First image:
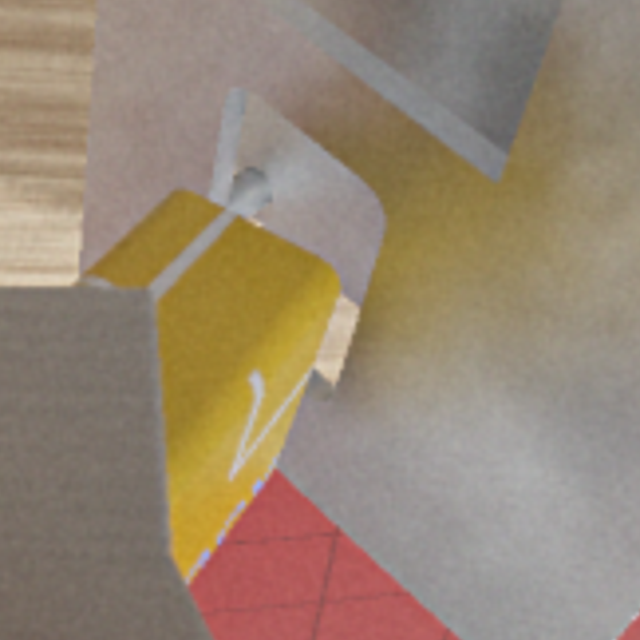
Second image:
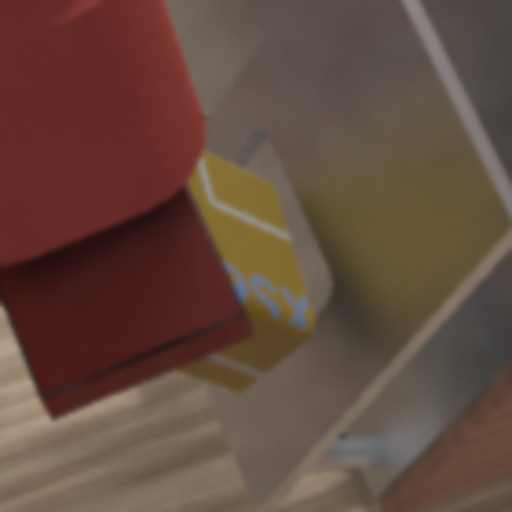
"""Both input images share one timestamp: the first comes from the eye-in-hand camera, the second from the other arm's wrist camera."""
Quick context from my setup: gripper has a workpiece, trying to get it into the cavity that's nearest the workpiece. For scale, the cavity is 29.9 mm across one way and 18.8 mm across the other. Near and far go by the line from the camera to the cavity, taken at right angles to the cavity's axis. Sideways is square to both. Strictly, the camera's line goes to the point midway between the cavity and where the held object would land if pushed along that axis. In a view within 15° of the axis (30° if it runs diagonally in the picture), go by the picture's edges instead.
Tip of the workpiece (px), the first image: (222, 340)
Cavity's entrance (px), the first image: (281, 254)
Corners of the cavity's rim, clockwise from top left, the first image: (229, 73), (392, 204), (326, 413), (193, 292)
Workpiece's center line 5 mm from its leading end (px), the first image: (195, 371)
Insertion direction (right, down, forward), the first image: [0.75, -0.39, 0.54]
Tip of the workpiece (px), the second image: (253, 286)
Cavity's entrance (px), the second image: (268, 243)
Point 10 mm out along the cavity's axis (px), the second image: (211, 243)
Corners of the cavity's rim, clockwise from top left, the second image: (261, 121), (337, 289), (275, 364), (204, 200)
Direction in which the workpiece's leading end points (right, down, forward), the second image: [0.63, 0.23, 0.74]
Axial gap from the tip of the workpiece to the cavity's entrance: 6.1 mm
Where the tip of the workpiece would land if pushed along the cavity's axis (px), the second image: (287, 286)
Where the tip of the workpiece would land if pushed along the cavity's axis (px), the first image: (269, 307)

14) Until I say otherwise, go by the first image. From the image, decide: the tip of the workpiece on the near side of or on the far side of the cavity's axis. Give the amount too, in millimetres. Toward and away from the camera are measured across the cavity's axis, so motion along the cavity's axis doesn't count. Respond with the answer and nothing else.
Far side, 7.0 mm

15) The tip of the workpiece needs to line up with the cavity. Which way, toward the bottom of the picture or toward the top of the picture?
Up

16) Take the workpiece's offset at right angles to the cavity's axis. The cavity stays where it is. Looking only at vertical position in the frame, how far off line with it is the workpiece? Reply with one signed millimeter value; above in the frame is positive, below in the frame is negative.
-3.4 mm

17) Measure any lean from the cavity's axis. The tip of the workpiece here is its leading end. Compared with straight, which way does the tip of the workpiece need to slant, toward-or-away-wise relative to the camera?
Toward the camera

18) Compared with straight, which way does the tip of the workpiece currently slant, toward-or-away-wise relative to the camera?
Away from the camera
